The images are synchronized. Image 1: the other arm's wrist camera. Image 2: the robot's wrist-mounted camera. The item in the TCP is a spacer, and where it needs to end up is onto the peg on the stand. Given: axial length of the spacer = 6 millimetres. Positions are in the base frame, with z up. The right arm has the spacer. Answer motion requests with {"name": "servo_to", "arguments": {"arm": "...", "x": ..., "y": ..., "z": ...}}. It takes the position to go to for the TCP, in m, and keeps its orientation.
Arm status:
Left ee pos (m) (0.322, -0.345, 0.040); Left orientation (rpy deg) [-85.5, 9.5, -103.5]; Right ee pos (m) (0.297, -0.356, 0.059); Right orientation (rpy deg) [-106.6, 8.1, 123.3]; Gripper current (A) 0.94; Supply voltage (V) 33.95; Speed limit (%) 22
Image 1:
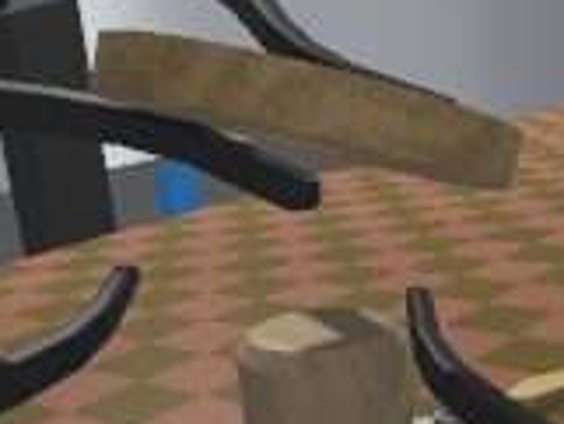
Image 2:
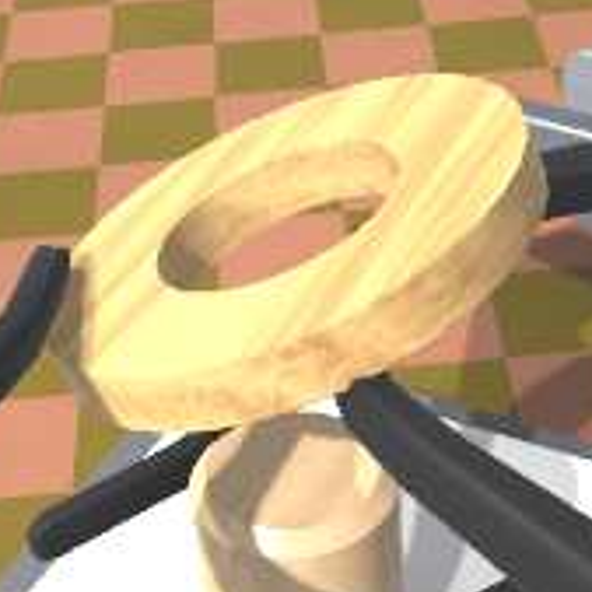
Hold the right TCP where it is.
{"name": "servo_to", "arguments": {"arm": "right", "x": 0.297, "y": -0.356, "z": 0.059}}
